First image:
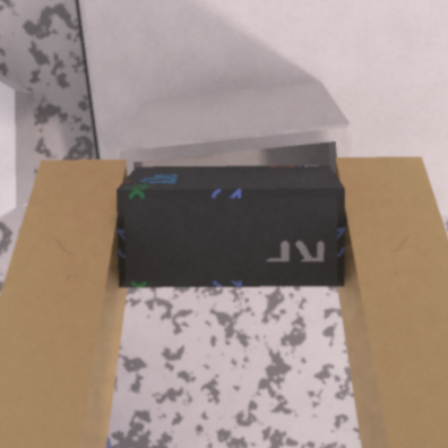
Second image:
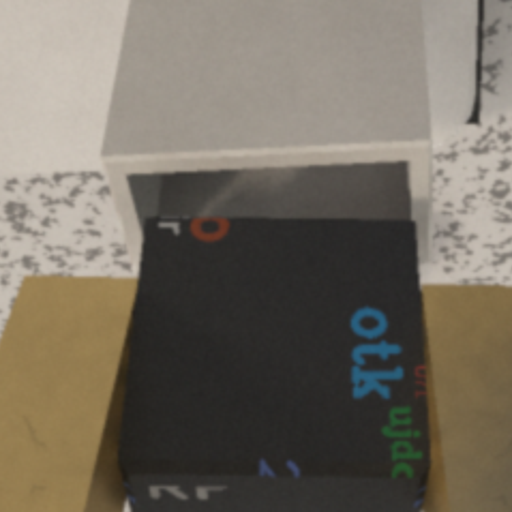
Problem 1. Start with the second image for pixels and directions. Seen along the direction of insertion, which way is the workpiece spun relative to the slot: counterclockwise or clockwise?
It's spun clockwise.
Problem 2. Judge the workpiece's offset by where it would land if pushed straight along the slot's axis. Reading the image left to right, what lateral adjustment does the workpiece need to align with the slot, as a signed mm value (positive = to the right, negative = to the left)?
-1 mm
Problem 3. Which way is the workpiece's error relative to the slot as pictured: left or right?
Right
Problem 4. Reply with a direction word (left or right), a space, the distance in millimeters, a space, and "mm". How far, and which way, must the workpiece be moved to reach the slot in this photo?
left 1 mm
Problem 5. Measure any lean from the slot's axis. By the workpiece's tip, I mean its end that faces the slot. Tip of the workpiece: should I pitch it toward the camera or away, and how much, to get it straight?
Away, 4°
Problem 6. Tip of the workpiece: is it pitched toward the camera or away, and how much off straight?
Toward, 4°
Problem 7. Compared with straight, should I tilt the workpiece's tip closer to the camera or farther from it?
Farther from the camera.
